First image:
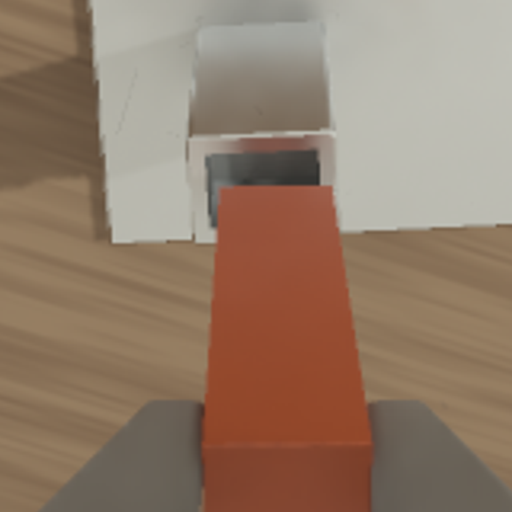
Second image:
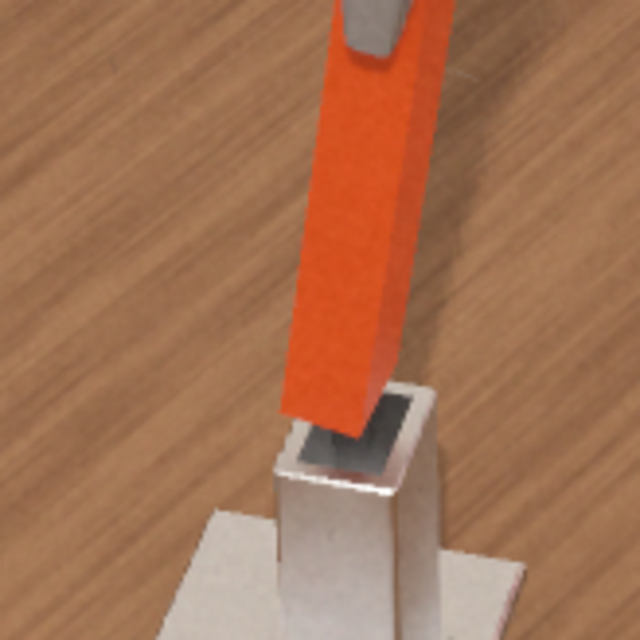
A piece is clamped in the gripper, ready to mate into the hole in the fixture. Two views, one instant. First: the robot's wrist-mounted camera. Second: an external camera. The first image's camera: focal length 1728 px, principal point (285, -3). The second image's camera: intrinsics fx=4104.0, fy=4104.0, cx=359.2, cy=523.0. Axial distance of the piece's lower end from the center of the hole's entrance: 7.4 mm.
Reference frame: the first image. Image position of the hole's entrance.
(263, 189)
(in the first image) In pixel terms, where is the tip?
(275, 224)
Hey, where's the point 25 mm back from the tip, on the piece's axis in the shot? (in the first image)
(278, 292)
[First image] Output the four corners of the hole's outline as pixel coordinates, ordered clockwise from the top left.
(204, 154), (318, 149), (322, 223), (209, 229)
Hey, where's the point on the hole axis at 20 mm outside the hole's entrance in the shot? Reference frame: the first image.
(263, 260)
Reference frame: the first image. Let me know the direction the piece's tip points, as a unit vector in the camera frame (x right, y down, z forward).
[-0.02, -0.18, 0.98]
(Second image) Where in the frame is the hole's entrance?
(355, 428)
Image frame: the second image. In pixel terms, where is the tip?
(338, 388)
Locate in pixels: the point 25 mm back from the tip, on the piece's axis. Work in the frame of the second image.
(361, 234)
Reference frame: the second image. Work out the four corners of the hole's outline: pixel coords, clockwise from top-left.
(330, 382), (414, 396), (381, 476), (295, 461)
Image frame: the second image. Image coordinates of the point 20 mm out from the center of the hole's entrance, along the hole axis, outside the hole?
(350, 302)
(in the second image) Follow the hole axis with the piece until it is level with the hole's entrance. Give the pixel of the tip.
(340, 434)
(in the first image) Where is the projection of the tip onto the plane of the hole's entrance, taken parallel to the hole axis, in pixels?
(275, 198)
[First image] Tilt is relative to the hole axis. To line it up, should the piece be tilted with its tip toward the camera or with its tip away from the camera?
Tilt it 8° with its tip toward the camera.
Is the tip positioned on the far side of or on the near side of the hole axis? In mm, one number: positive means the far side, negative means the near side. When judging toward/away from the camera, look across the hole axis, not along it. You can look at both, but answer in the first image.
1
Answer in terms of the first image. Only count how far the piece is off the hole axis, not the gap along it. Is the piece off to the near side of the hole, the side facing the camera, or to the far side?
far
